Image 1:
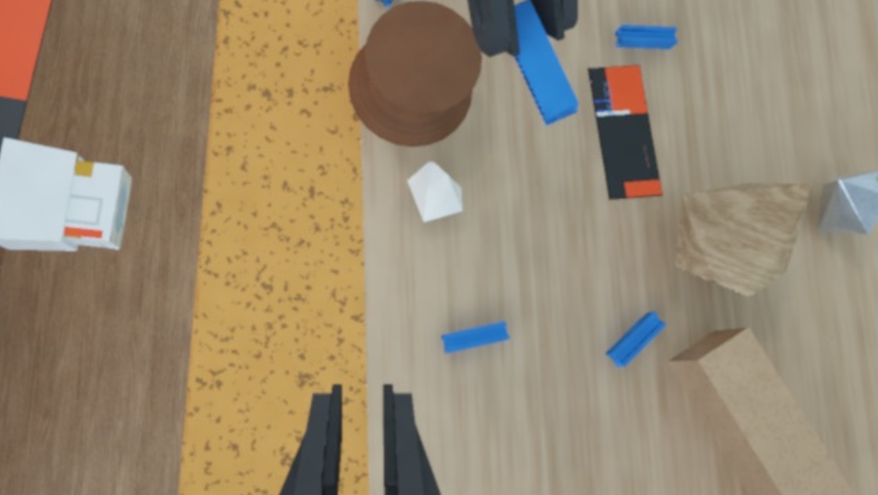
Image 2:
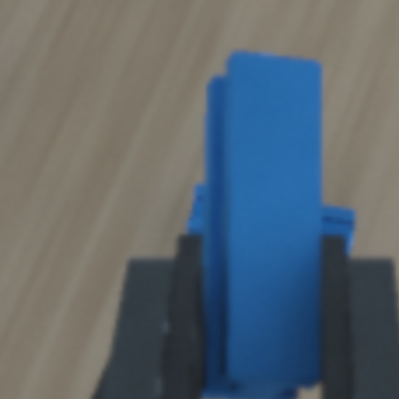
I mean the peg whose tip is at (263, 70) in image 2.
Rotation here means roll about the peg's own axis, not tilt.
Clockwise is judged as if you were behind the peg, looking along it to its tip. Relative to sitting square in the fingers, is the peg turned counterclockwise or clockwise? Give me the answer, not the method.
clockwise
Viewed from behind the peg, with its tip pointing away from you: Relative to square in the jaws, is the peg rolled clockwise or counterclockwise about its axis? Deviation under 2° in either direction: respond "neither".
clockwise
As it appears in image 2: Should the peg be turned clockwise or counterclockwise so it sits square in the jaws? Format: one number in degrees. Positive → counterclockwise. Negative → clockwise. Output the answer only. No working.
19
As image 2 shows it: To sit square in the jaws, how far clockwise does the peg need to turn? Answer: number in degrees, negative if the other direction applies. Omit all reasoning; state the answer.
-19
